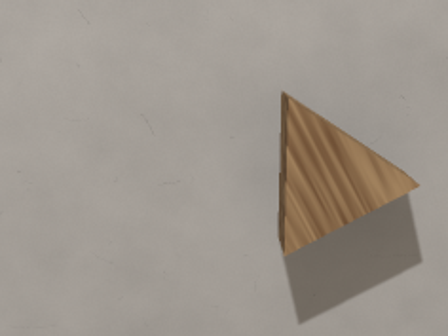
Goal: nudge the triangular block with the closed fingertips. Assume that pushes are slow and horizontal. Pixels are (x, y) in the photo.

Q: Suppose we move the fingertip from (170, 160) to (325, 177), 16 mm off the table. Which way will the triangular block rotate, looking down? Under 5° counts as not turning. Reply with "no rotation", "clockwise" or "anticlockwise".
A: no rotation

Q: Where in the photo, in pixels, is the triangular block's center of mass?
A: (326, 174)

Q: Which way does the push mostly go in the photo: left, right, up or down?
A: right
